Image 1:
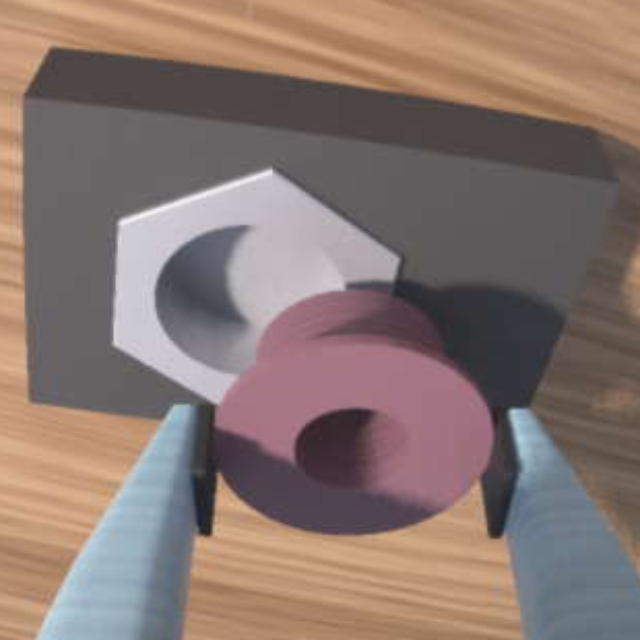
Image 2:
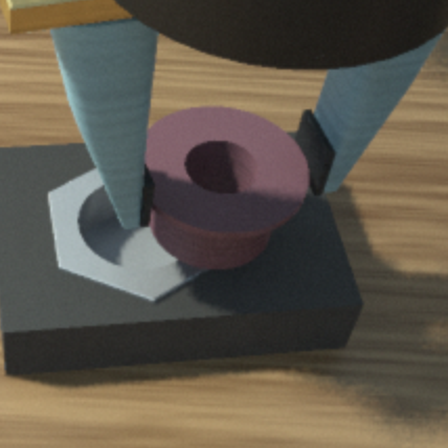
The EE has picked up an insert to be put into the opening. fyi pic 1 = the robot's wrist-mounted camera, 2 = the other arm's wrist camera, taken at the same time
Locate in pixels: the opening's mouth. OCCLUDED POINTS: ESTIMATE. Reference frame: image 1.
(250, 305)
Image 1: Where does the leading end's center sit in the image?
(350, 364)
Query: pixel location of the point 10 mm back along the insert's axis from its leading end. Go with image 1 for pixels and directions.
(351, 407)
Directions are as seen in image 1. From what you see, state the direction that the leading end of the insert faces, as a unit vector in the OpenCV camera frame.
[0.02, -0.63, 0.78]
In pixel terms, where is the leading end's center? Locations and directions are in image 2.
(210, 222)
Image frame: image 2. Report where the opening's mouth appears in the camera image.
(138, 222)
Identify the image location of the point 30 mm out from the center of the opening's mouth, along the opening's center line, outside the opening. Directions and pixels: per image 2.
(148, 134)
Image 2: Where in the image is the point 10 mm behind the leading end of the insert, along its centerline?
(215, 194)
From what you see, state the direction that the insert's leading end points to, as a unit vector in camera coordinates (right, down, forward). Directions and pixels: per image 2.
[-0.05, 0.53, 0.85]
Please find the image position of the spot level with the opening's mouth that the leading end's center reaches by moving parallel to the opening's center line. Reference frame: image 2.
(207, 235)
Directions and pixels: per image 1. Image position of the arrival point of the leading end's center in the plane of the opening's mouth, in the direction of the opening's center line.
(349, 345)
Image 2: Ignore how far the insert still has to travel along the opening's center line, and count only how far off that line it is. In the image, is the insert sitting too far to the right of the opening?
Yes
